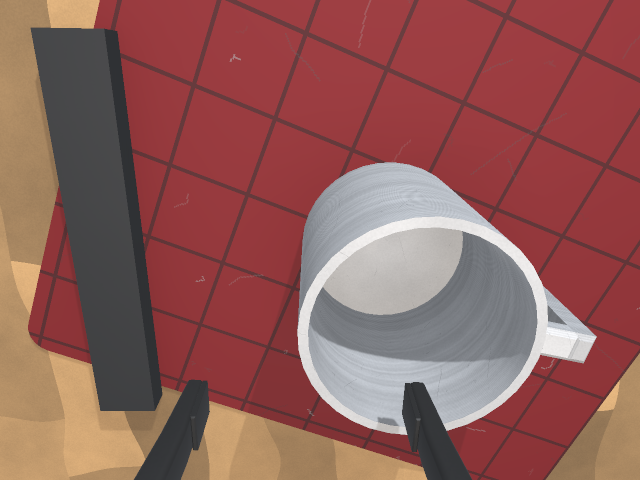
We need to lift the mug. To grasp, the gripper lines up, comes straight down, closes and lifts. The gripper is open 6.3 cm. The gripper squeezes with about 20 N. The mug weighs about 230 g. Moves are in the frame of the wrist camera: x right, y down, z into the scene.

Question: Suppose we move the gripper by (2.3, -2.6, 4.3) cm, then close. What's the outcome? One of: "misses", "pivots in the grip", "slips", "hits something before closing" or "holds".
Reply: holds

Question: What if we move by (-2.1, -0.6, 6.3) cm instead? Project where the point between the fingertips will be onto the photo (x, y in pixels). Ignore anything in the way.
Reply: (264, 338)

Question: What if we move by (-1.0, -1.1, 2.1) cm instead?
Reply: (281, 346)

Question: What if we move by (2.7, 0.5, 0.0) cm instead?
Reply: (390, 412)
